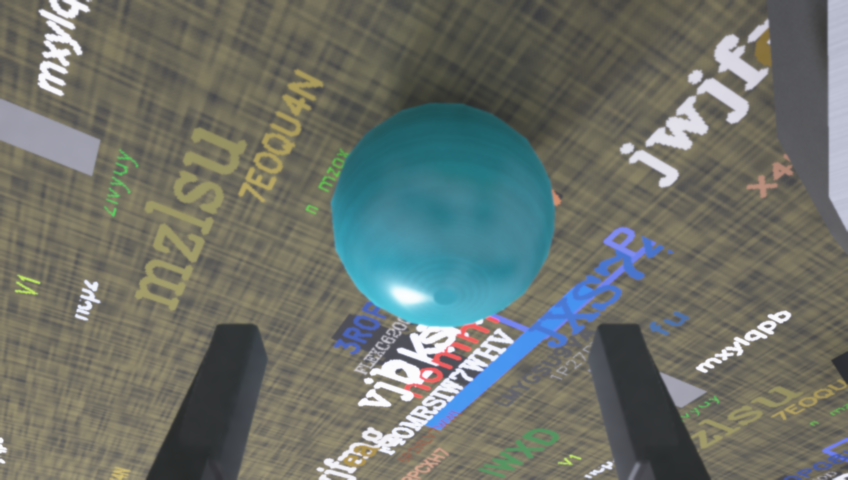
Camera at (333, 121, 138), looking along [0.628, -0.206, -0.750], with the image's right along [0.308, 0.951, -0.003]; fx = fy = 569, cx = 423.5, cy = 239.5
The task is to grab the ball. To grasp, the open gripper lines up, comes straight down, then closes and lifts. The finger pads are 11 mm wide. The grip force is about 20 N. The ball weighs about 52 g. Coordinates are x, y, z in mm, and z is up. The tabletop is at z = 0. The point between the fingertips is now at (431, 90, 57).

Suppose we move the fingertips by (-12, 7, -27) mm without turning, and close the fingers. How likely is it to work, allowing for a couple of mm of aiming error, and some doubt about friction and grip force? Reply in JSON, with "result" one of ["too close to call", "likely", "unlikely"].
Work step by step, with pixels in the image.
Open fingertips: (287, 221) and (589, 220)
Their height above the table: 30 mm
Way in: clear.
The fingers overlap it by 24 mm from their tips.
Width at the pads: 53 mm
Once gripped, the pads press on it about 10° from head-on.
Weight: about 52 g
Center of mass: (442, 215), 1 mm horizontally from the middle of where it's gripped
The pads can hold that.
Answer: {"result": "likely"}
